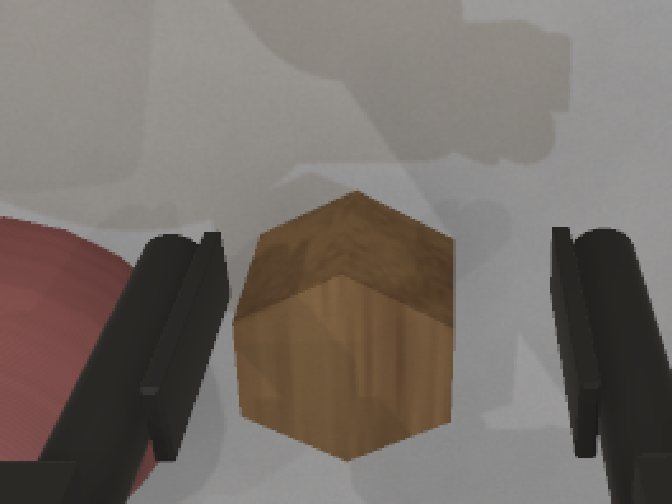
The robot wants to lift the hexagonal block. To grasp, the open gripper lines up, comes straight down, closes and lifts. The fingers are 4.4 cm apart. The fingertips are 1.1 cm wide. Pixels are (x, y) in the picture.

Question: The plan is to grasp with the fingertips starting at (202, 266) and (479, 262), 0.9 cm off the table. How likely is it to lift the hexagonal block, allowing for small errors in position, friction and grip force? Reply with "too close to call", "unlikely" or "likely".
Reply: too close to call
